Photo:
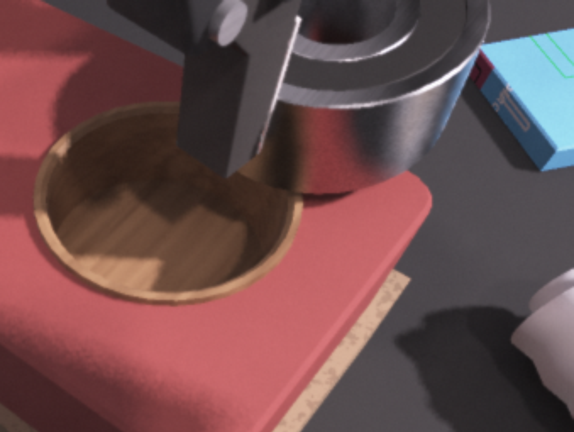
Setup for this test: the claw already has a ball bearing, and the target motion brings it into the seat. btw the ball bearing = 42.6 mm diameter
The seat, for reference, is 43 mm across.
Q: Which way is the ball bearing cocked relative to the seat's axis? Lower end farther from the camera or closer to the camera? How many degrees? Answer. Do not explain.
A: Farther, 3.7°
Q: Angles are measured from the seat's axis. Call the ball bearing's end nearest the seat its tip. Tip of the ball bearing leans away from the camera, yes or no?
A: Yes
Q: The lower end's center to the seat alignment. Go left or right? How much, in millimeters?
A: Left, 22 mm
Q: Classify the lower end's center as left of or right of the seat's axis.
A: Right
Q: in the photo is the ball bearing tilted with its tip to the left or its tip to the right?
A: right
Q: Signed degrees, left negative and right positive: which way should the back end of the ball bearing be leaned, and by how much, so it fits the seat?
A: +5.7°
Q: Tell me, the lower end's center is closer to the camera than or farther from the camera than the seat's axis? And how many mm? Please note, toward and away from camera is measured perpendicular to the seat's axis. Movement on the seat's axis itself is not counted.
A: Farther, 25 mm
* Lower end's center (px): (318, 103)
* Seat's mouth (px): (165, 191)
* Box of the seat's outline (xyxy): [46, 109, 288, 289]
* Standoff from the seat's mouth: 3 mm
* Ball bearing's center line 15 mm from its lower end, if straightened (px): (346, 26)
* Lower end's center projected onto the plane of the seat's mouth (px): (312, 118)
